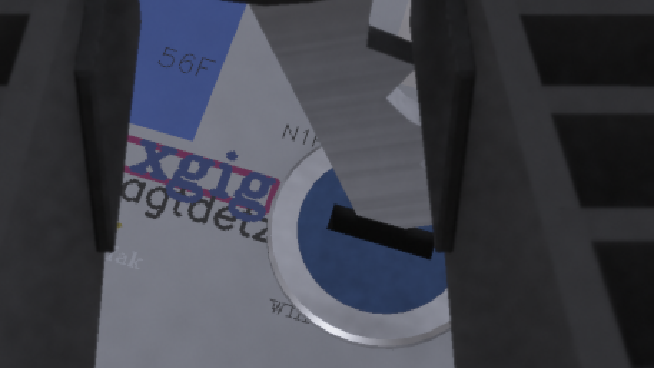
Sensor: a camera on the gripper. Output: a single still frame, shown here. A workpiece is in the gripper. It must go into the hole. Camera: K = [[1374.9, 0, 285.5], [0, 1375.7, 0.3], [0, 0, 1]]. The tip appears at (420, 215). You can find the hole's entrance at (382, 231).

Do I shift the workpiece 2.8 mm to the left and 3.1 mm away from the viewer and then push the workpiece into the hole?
Not yet. Tilt the workpiece's tail end 17.8° to the right and 2.0° toward the viewer, pivoting on its tip. Roll it 17.8° clockwise, as seen from its tail end. Then make that move, and slide it straight in.
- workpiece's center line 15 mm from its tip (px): (374, 111)
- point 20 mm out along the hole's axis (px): (400, 124)
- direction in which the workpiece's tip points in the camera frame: [0.28, 0.59, 0.75]
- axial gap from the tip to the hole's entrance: 11.9 mm
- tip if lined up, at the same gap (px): (392, 171)
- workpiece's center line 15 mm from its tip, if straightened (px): (440, 125)
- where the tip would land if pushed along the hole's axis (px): (407, 272)
